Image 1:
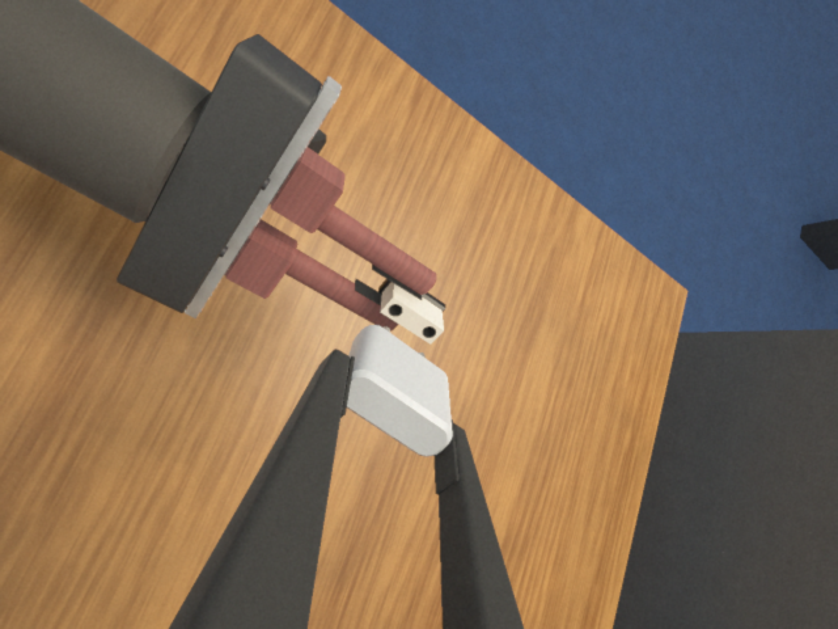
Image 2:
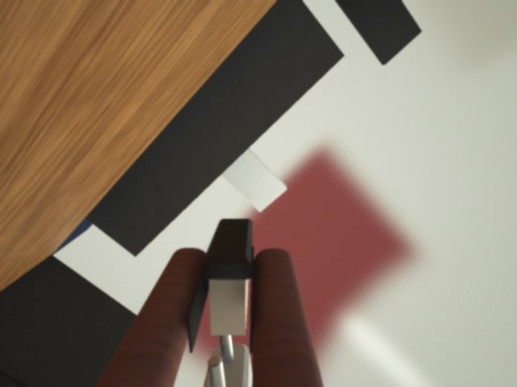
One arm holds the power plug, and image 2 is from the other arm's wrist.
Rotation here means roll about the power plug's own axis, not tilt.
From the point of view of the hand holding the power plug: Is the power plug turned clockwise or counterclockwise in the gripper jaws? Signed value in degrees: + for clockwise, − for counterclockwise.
-2

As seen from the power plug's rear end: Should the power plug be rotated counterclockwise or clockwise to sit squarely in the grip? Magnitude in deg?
2 degrees clockwise
